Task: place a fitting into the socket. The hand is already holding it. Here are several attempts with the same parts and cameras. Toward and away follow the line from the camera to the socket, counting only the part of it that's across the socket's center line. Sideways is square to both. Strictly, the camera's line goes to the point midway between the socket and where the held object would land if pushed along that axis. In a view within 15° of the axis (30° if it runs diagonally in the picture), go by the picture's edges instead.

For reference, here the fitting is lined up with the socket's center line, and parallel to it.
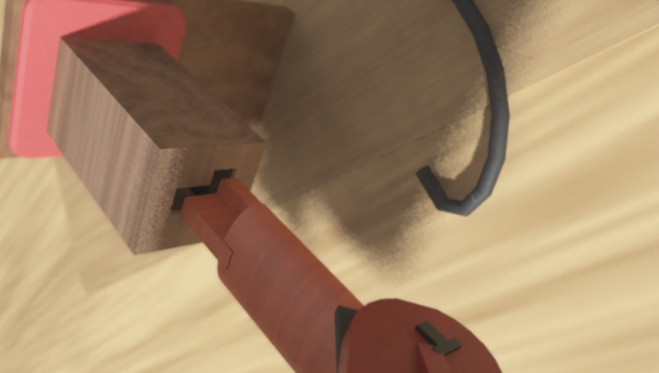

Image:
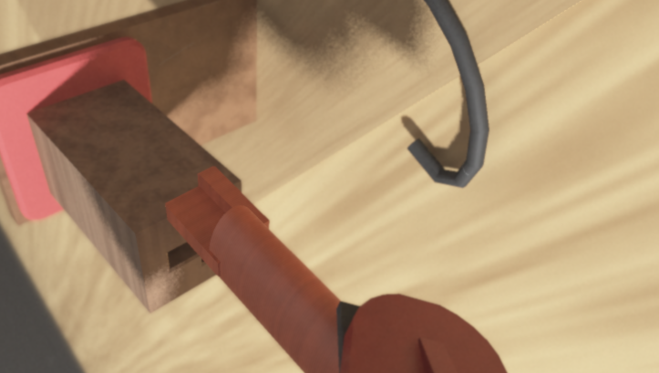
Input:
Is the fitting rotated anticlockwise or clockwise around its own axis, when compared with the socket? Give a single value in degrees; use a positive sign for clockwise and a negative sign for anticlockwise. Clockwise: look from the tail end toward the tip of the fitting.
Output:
-2

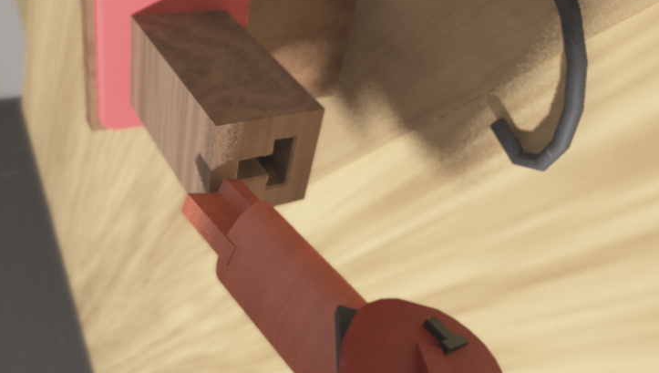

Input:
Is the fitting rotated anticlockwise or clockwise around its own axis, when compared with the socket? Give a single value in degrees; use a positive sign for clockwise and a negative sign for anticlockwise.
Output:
18

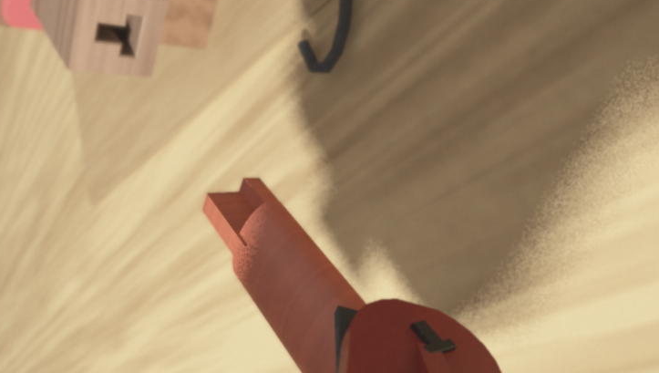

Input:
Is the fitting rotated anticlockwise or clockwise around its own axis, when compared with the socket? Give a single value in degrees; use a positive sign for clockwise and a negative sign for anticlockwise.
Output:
0

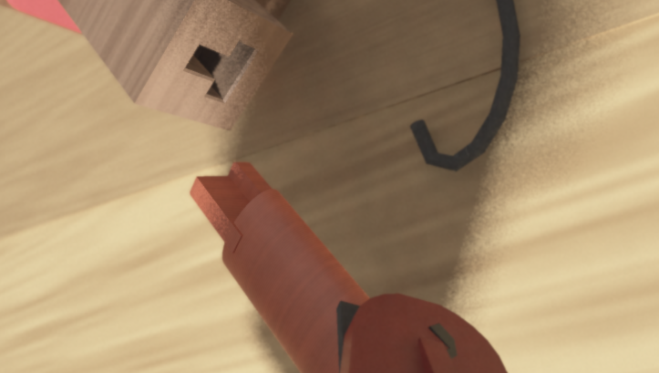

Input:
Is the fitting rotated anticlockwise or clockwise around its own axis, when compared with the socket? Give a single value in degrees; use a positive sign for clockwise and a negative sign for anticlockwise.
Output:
-11

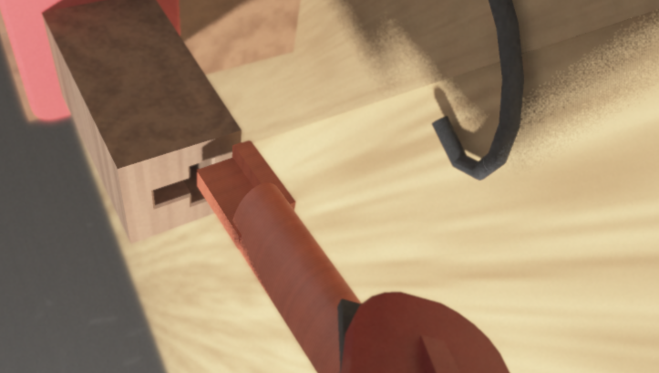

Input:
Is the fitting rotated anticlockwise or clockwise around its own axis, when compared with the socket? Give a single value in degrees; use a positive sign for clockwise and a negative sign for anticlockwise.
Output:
1

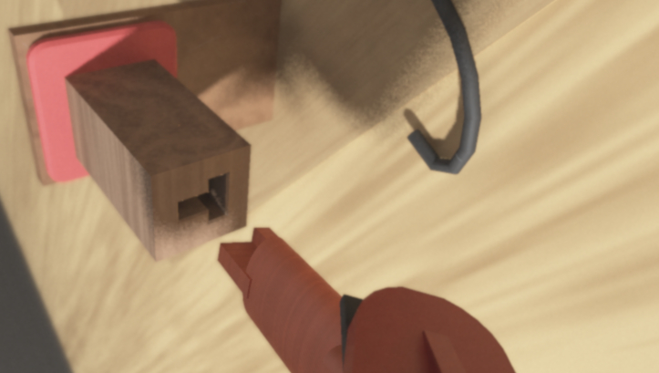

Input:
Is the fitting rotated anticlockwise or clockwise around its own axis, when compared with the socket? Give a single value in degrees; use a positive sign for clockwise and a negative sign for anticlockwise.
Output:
15
